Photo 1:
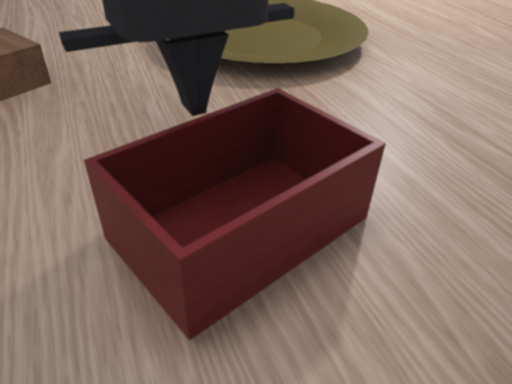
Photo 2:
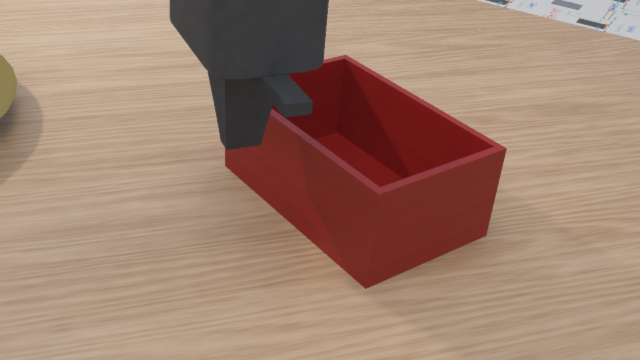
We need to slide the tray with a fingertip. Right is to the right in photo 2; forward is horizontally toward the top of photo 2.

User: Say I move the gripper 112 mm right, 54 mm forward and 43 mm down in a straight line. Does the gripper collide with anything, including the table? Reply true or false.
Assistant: true
